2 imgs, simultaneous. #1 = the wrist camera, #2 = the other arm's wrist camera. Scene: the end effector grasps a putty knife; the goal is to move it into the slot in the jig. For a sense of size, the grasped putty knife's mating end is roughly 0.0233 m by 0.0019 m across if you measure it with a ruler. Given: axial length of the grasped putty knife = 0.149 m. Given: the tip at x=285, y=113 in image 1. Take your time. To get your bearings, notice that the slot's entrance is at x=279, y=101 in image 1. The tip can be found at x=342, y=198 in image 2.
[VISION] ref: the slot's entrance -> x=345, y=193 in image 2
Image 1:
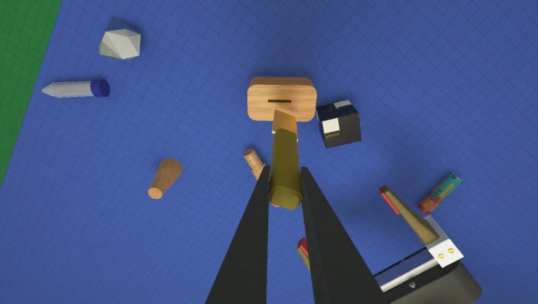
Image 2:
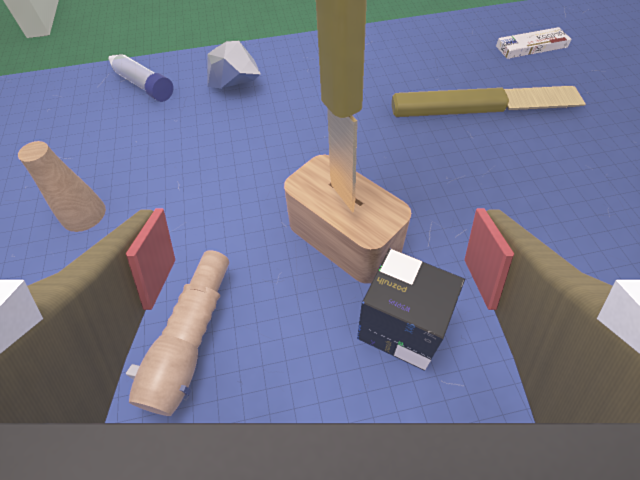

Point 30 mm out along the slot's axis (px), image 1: x=280, y=110
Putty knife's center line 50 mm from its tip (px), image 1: x=285, y=131
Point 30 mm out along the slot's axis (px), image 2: x=347, y=156
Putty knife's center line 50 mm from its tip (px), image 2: x=341, y=124
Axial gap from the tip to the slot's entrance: 9 mm
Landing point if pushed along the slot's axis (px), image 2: x=342, y=208
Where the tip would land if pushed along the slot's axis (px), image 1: x=284, y=110
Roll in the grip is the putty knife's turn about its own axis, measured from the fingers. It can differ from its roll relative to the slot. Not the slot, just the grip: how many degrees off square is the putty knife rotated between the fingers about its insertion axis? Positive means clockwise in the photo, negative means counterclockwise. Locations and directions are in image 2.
19°
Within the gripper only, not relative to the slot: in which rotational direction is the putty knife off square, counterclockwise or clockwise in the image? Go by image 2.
Clockwise
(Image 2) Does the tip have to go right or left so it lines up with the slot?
Right
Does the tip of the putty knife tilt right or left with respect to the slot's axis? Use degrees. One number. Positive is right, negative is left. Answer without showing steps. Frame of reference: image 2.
+1
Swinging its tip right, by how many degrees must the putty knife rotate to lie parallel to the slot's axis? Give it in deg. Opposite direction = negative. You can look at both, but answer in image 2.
-1
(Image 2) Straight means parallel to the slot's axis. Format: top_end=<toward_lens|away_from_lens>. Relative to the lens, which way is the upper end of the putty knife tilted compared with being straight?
top_end=away_from_lens
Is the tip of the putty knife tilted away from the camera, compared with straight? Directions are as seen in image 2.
No
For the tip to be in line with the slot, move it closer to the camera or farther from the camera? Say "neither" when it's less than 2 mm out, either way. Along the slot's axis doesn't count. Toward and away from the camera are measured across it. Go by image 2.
Farther
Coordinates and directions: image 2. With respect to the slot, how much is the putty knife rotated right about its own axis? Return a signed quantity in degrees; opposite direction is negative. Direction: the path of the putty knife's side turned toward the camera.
-19
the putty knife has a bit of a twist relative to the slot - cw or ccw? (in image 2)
cw
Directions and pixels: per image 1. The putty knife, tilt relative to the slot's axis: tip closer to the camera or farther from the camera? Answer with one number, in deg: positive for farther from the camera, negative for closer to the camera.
+1
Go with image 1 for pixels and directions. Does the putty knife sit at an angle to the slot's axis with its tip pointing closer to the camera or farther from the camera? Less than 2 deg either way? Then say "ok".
ok
